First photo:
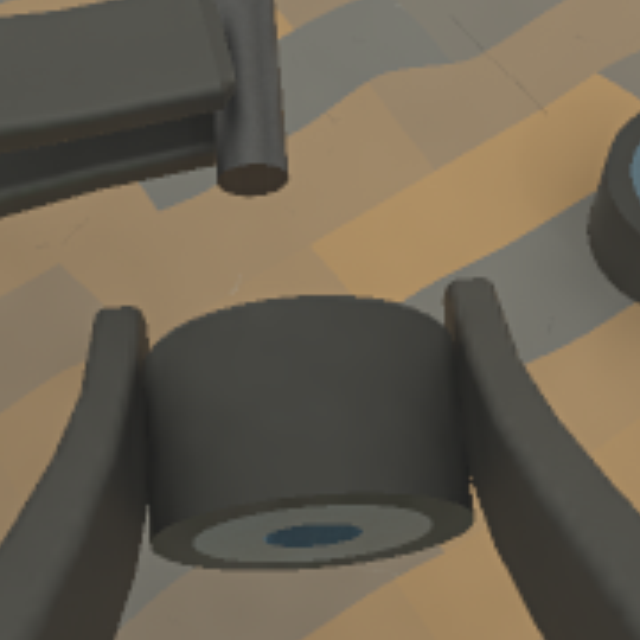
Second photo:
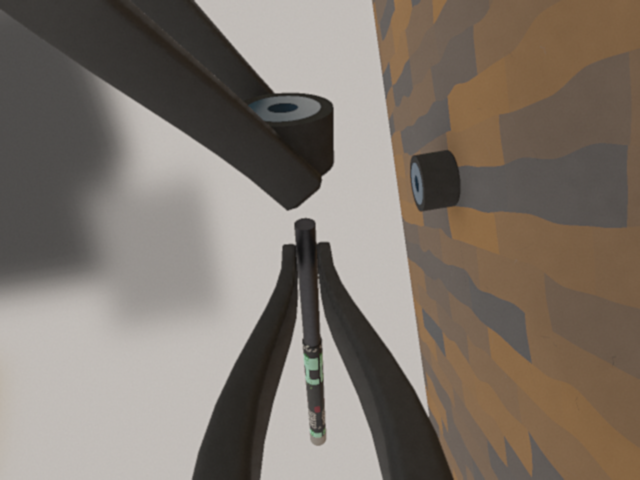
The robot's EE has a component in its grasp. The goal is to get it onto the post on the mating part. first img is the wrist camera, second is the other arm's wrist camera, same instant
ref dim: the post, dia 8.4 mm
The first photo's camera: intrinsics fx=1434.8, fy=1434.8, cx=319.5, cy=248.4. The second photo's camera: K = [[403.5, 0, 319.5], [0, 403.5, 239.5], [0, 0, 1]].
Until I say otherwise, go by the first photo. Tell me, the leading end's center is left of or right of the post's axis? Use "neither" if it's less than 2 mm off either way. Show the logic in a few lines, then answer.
Leading end at (298, 351), post at (253, 180)
Gap along the axis ≈ 23.0 mm
Pushed straight on, it lands at (283, 159)
Its miss has a component of 31.6 px right
Scale that way ≈ 8.76 px/mm
Offset = 31.6 / 8.76 = 3.6 mm
Answer: right
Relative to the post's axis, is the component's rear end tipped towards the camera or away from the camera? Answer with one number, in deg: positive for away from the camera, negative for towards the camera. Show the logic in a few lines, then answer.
If it were straight, the component would be seen about 70° from end-on
It's seen about 70° from end-on
Its rear end leans 70 - 70 = 0°
Answer: 0
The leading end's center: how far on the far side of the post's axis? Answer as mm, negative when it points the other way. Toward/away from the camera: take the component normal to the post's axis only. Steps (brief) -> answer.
The first photo: leading end at (298, 351), post at (253, 180)
The second photo: leading end at (287, 164), post at (304, 223)
Let g be the gap along the axis, d the offset away from the first photo's camera, and s the offset to the right in the first photo
s ≈ 3.6 mm
In the first photo it looks 18.4 mm out along the axis: 0.89 g + 0.45 d - 0.01 s = 18.4
In the second photo it looks -4.7 mm across the axis (right is positive): 1.0 d - 0.02 s = -4.7
Solving: g = 23.1 mm, d = -4.6 mm
Answer: -4.6
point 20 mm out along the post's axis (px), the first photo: (264, 342)
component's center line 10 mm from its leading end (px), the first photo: (305, 441)
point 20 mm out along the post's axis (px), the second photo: (301, 176)
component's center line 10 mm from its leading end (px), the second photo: (285, 137)
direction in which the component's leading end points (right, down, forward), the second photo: [0.03, 0.80, 0.59]
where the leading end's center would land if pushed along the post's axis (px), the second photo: (292, 219)
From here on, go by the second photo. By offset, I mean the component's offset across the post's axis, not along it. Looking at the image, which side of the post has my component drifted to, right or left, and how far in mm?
Left, 4.7 mm
